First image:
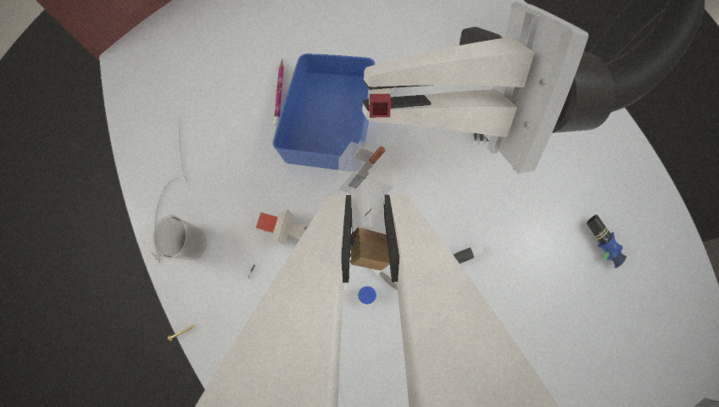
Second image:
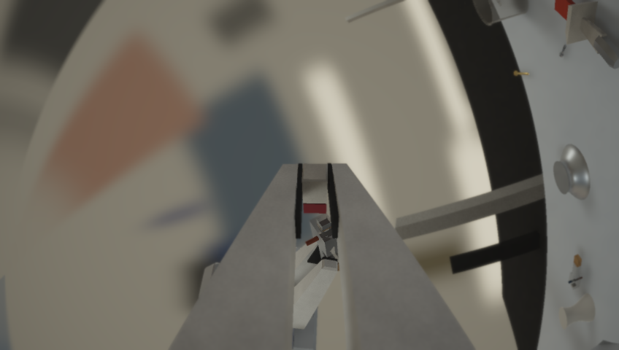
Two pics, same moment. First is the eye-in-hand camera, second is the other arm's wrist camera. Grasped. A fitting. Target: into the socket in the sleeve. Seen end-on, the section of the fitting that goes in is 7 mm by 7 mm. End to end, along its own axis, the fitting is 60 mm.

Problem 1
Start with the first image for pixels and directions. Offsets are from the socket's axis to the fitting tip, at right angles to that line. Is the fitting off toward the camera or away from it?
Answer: away
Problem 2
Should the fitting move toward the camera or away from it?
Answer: toward
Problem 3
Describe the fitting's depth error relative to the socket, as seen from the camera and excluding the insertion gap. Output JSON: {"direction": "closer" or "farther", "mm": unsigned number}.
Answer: {"direction": "farther", "mm": 4.3}
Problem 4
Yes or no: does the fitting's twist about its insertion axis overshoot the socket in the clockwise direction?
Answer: Yes
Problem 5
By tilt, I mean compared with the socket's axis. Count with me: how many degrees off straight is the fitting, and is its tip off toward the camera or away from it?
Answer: 6.4 degrees, toward the camera.
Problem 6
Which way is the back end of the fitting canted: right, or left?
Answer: It's canted right.
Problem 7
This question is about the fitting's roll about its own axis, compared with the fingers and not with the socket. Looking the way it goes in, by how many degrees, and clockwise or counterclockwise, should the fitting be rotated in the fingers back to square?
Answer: It should be rotated 30.8° counterclockwise back to square.
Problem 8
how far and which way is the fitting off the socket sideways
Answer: 9.8 mm left
